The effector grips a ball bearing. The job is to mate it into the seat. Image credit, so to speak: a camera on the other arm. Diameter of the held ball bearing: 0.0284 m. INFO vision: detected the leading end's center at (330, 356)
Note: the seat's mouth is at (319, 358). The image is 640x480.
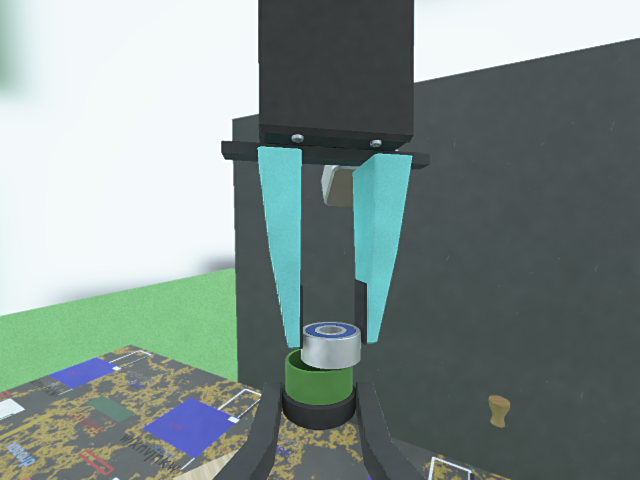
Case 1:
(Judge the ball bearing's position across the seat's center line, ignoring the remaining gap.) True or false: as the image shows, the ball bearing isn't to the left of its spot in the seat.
True
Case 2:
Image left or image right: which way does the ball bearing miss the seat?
Image right
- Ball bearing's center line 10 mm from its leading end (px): (330, 335)
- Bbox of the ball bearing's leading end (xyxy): [300, 345, 360, 369]
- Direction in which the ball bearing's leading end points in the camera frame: [0.00, 1.00, 0.02]
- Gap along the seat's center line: 1.0 mm
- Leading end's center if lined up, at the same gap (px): (319, 356)
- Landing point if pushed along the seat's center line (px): (330, 358)
